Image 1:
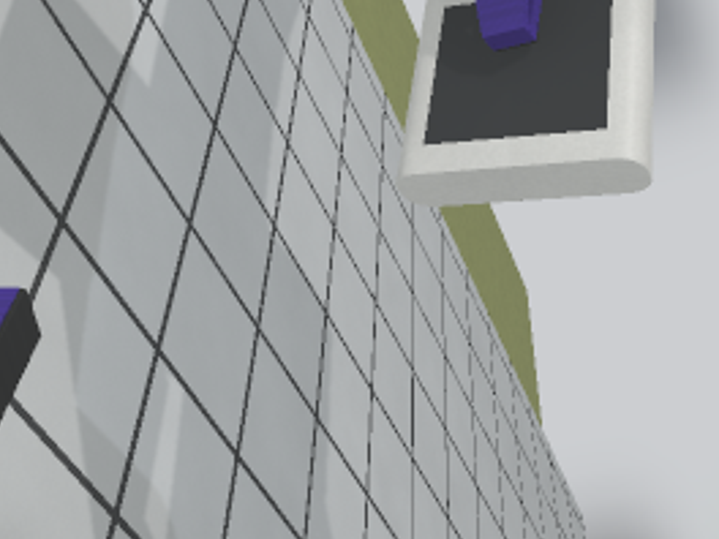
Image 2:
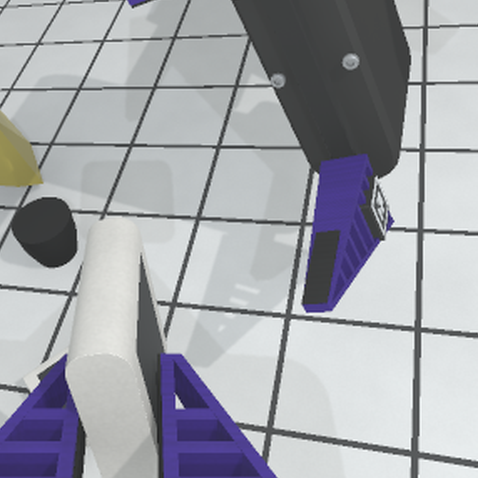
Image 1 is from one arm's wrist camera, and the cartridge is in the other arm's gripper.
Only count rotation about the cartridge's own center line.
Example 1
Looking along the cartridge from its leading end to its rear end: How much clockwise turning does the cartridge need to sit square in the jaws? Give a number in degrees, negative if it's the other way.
-11

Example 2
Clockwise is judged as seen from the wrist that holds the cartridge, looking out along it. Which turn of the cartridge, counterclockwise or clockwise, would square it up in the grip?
Clockwise

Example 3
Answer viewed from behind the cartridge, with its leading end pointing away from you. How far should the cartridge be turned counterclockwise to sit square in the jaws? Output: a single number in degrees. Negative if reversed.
-11

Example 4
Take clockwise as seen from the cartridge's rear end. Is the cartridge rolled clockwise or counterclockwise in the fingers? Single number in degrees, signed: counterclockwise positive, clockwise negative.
11
